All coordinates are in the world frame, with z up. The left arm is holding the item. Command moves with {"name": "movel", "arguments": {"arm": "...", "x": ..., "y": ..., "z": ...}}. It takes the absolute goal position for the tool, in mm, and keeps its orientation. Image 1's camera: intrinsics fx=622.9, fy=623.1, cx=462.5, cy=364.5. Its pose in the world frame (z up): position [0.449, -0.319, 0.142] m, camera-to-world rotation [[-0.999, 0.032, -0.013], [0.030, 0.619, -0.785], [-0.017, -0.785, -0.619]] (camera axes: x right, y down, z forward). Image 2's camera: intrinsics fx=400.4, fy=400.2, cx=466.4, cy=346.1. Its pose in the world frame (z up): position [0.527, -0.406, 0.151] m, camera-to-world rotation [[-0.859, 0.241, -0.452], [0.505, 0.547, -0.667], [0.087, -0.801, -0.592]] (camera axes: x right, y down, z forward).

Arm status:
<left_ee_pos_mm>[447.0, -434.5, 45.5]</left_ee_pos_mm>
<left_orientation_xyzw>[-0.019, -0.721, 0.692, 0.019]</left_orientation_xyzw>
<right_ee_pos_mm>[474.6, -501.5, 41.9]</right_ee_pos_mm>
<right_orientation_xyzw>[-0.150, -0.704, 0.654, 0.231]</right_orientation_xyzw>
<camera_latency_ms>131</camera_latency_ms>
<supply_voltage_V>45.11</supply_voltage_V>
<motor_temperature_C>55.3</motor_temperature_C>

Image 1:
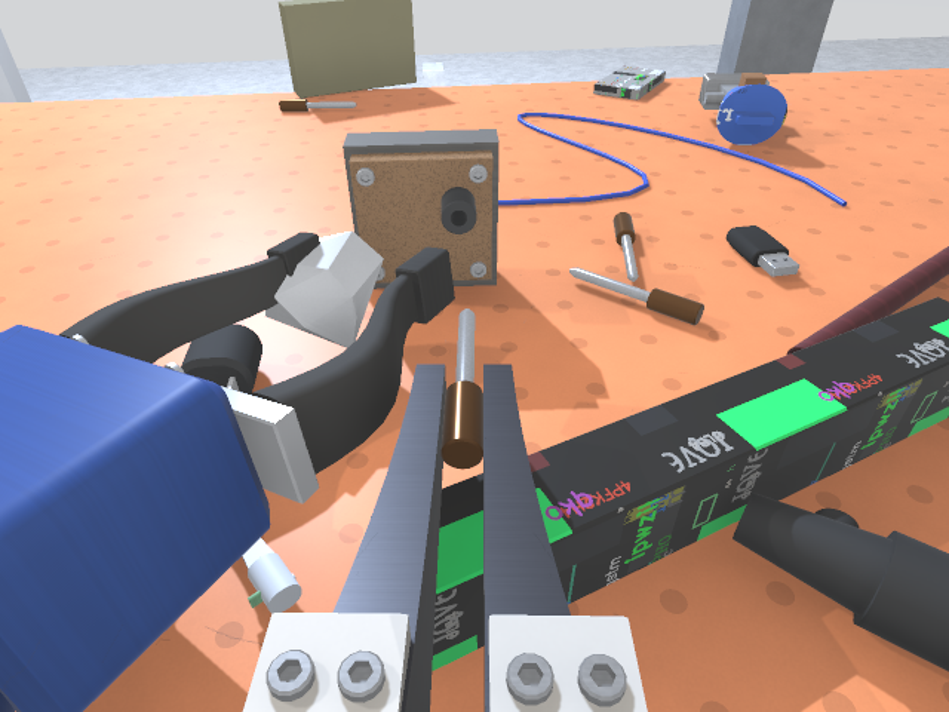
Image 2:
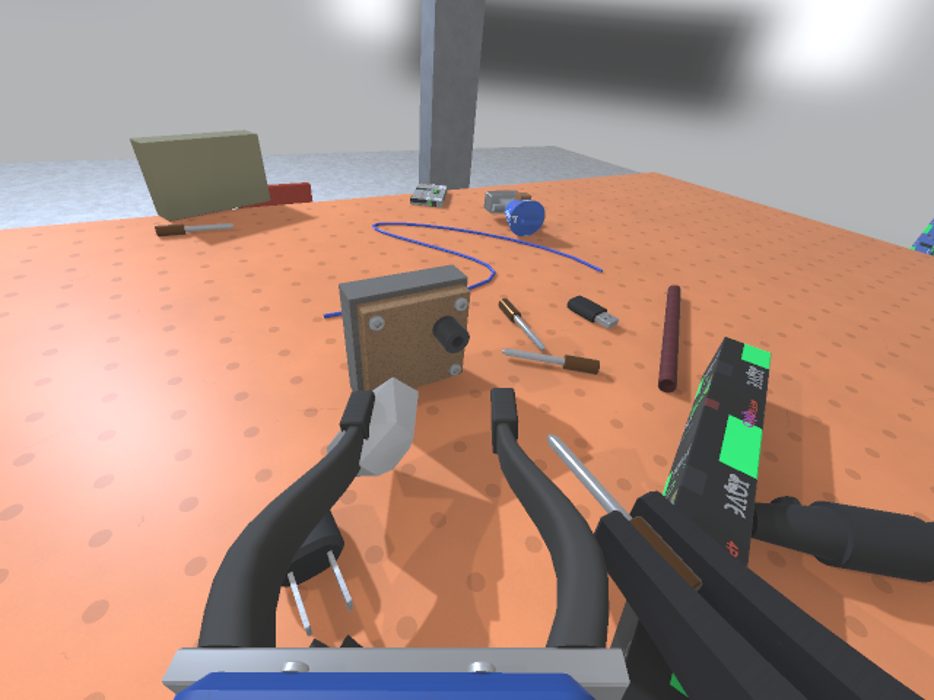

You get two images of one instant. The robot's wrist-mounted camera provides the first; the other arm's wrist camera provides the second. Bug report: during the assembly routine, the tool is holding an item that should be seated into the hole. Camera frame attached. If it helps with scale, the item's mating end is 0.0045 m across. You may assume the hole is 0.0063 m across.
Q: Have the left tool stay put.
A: {"name": "movel", "arguments": {"arm": "left", "x": 447.0, "y": -434.5, "z": 45.5}}
